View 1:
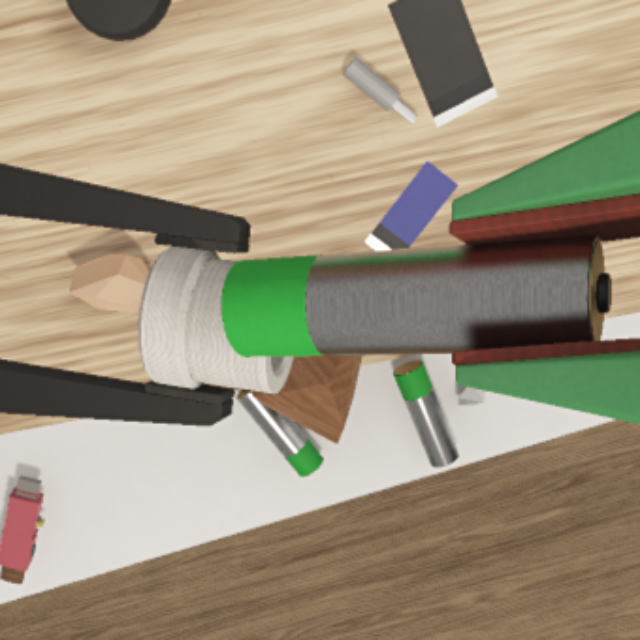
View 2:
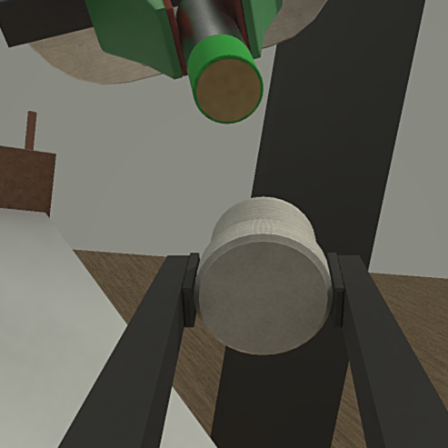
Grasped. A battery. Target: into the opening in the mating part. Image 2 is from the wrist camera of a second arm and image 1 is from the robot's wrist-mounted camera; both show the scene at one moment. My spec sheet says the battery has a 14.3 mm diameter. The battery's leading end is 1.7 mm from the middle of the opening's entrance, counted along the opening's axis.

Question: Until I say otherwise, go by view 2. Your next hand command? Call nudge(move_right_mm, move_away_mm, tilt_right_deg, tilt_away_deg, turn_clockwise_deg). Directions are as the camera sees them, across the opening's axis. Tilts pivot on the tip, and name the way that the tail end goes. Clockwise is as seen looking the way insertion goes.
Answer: nudge(9.6, 32.7, 11, 10, 0)
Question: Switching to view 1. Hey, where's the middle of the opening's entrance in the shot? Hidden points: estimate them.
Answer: (284, 331)
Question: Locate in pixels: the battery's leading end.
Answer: (242, 309)
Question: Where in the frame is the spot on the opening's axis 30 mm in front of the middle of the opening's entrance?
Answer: (447, 354)
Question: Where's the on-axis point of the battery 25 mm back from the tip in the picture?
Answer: (404, 302)
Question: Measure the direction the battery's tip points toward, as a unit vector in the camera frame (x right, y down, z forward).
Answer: [-0.88, -0.03, 0.47]
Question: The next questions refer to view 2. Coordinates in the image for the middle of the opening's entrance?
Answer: (263, 246)
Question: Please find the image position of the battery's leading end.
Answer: (228, 91)
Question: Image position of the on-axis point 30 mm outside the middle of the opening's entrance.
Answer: (263, 198)
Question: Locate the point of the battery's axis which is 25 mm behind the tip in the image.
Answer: (214, 50)
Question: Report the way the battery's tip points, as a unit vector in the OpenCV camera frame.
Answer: [0.18, 0.60, -0.78]
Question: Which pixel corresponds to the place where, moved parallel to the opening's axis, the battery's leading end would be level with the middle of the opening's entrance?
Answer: (228, 93)
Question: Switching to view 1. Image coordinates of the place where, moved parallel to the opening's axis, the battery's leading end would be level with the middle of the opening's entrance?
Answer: (231, 307)
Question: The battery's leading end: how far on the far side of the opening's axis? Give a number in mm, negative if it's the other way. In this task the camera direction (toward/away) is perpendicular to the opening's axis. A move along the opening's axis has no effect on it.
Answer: -33.9
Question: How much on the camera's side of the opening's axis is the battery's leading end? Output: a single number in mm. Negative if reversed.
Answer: +33.9
